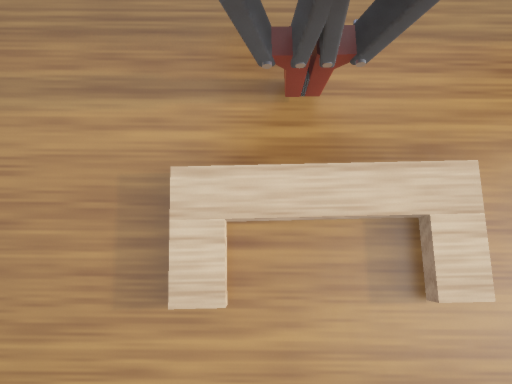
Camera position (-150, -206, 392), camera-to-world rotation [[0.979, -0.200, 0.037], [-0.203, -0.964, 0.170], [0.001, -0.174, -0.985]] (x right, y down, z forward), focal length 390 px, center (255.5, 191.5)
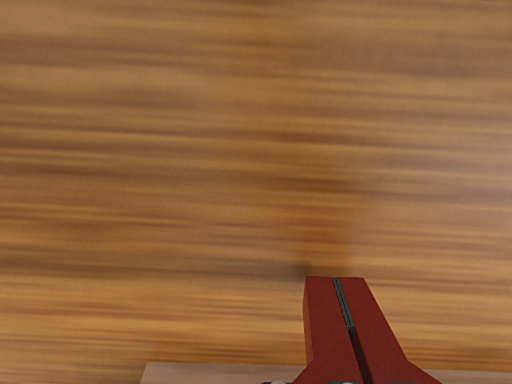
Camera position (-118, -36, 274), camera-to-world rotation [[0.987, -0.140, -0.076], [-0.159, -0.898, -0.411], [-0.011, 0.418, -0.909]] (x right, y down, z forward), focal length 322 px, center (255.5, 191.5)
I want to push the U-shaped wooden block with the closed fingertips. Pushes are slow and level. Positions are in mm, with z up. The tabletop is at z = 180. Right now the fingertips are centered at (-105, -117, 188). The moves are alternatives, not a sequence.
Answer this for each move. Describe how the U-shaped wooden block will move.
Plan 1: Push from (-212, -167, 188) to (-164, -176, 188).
It slides along with almost no turn.
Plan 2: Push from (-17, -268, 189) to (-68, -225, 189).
It slides along with almost no turn.
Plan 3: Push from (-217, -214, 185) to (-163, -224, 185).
It slides, and turns counterclockwise by about 10° (seen from above).
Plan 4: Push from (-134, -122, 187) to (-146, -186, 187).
It slides, and turns counterclockwise by about 20° (seen from above).
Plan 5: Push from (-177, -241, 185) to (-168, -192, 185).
It slides, and turns clockwise by about 20° (seen from above).
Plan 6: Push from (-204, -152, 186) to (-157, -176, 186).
It slides along with almost no turn.
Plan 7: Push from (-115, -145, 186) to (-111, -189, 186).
It slides along with almost no turn.
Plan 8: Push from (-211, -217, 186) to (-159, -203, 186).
It slides along with almost no turn.
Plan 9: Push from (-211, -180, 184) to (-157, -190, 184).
It slides along with almost no turn.
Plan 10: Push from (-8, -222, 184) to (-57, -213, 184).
It slides along with almost no turn.
